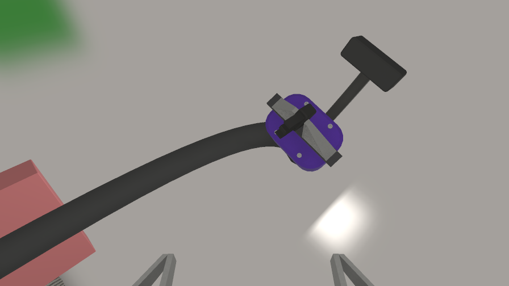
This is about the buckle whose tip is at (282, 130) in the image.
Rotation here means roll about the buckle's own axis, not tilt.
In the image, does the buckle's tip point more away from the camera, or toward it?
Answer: toward
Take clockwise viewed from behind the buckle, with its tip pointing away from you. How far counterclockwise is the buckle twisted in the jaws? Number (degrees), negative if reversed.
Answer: 7
